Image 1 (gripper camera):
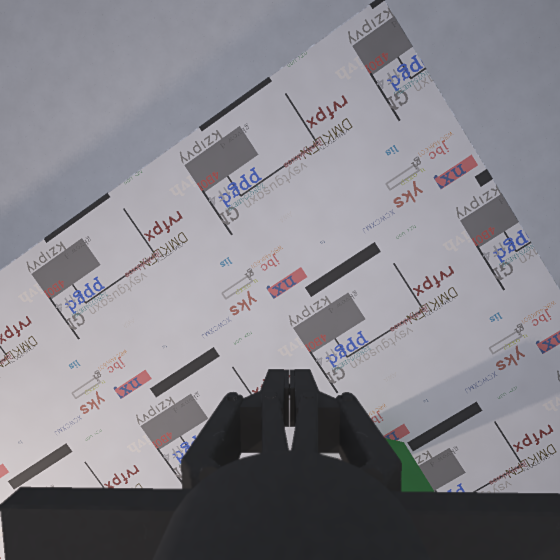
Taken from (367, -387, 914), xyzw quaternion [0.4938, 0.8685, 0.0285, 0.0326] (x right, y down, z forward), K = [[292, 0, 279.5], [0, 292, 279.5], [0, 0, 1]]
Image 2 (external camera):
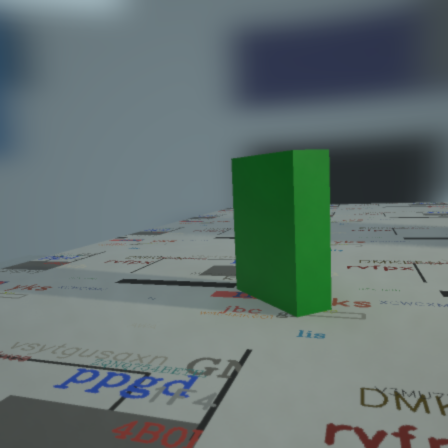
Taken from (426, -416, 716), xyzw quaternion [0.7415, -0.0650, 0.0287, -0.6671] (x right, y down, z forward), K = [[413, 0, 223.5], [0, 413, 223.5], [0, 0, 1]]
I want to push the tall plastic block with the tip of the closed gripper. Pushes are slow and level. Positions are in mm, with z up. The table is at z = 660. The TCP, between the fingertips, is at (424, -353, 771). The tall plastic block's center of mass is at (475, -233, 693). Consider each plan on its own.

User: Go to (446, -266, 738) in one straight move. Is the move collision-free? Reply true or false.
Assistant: true

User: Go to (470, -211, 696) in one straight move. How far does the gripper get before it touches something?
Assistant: About 124 mm

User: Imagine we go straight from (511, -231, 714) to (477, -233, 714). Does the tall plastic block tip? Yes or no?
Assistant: Yes

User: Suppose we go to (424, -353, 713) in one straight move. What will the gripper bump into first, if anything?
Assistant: Nothing
